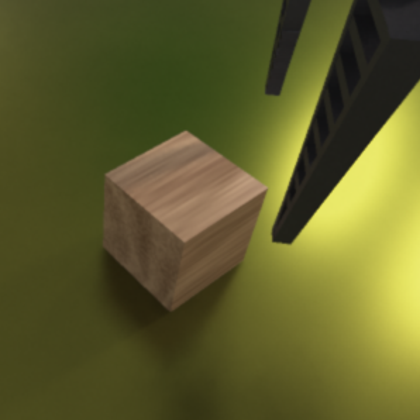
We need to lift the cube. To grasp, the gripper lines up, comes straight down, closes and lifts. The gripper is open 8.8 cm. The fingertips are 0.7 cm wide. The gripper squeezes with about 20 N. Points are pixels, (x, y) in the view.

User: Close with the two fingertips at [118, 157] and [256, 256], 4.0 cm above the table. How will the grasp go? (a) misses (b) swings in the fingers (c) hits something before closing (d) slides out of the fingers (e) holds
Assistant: e
